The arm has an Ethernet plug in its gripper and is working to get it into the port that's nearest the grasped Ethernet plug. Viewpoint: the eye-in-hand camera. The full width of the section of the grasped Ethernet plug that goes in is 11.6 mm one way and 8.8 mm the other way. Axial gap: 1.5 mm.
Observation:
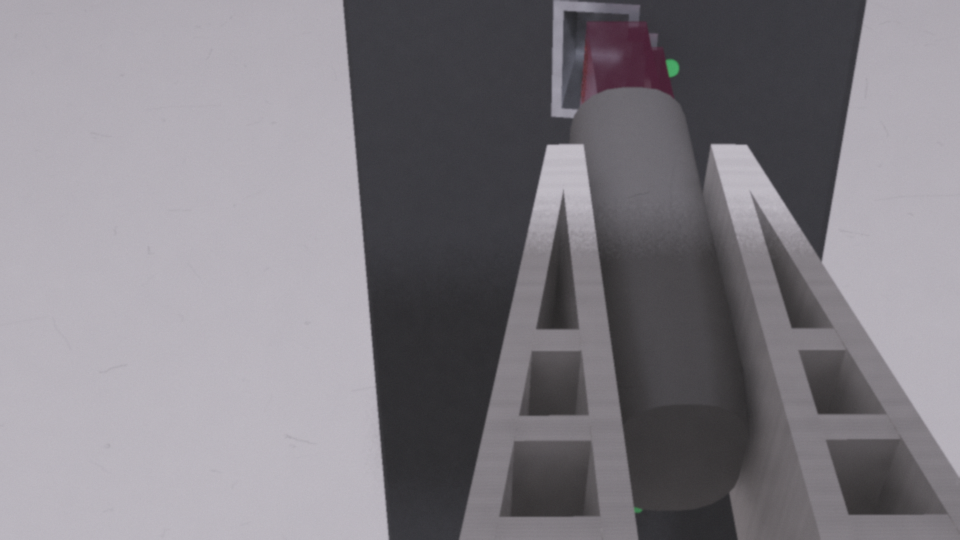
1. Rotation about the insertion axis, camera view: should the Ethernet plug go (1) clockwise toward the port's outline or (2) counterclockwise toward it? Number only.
2
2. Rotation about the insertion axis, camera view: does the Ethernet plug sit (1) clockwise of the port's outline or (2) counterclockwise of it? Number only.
1
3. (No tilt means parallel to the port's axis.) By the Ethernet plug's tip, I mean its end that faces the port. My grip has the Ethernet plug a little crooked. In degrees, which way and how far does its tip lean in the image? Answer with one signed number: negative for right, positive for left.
12°
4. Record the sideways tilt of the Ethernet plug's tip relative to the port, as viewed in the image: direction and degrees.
Left, 12°
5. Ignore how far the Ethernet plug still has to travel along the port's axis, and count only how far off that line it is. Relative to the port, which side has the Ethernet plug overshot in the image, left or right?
Right
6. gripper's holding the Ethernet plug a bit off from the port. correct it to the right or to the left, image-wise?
to the left
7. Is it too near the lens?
Yes
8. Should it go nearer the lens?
No
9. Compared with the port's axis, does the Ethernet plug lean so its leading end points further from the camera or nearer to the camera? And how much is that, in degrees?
Nearer, 6 deg
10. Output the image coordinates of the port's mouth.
(594,62)
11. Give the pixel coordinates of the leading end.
(612,64)
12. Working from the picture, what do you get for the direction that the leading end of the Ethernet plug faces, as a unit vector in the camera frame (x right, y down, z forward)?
[-0.01, -0.68, 0.73]
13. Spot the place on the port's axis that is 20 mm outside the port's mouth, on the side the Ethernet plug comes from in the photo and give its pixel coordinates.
(573,146)
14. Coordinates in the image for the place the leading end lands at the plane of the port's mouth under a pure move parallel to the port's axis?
(613,59)
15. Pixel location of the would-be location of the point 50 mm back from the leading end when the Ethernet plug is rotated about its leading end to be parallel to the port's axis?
(554,330)
